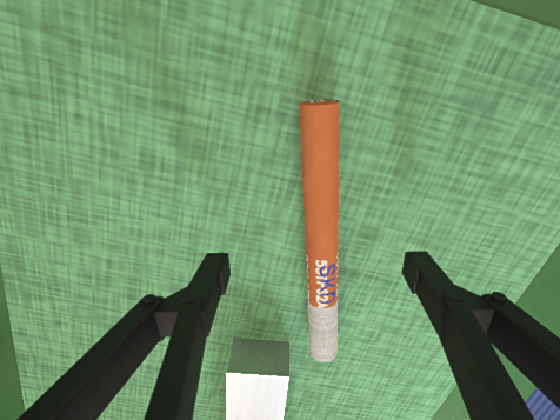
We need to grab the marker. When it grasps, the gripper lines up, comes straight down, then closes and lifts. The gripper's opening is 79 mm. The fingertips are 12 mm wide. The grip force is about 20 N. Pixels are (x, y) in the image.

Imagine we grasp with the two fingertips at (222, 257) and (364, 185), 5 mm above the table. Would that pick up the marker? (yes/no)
yes
